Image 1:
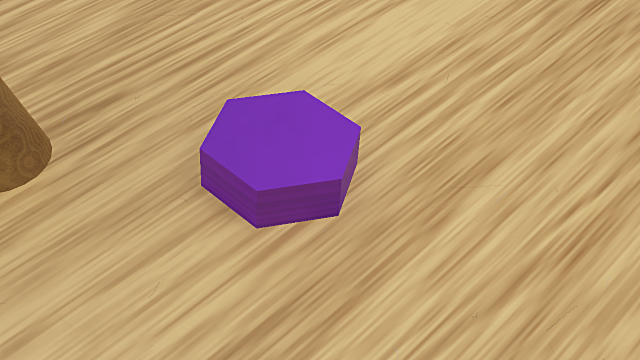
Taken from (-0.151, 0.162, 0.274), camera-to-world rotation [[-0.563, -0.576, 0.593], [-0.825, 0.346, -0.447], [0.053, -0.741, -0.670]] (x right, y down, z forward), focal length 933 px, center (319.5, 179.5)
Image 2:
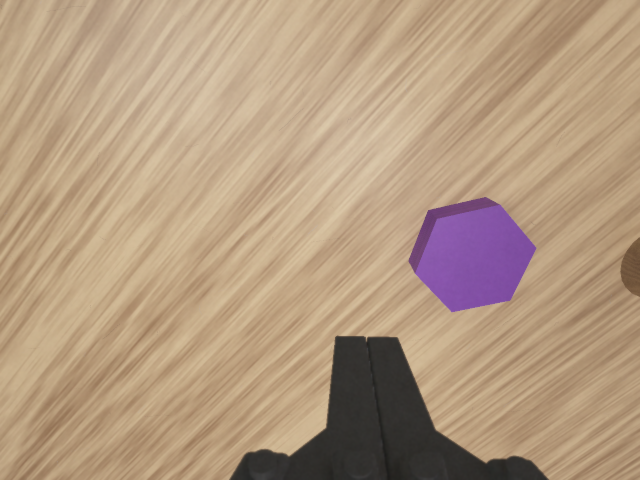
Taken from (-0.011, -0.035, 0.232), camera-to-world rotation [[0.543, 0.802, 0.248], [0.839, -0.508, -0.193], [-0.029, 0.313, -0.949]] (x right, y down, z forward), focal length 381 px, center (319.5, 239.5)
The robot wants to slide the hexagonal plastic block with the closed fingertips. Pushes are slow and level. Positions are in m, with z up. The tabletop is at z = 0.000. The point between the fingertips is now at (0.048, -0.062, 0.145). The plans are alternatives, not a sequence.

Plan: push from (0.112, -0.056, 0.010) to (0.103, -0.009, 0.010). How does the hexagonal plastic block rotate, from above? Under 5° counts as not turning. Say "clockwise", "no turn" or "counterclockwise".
no turn

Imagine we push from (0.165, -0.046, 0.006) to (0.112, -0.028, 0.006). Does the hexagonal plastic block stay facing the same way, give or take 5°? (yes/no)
no

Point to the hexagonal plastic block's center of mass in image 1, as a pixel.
(281, 156)

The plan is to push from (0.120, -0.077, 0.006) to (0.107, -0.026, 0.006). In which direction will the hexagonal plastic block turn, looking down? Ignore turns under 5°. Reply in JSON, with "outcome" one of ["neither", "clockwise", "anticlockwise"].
{"outcome": "neither"}

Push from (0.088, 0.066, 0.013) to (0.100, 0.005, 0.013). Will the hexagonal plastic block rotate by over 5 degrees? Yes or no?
No

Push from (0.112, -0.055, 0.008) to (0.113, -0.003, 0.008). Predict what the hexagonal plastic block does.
It slides, and turns counterclockwise by about 30° (seen from above).

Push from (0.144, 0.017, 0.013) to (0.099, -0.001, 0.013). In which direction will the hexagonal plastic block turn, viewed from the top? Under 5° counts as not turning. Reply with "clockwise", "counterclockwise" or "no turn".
counterclockwise

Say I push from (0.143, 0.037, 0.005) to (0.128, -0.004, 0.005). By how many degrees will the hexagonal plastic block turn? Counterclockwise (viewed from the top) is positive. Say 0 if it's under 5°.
-17

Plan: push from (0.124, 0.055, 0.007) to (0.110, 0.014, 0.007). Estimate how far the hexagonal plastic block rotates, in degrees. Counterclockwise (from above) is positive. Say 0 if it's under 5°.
0

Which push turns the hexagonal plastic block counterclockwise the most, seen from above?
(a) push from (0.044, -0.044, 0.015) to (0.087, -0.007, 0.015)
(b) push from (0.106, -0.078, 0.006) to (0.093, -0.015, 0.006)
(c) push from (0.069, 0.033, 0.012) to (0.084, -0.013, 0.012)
(c)
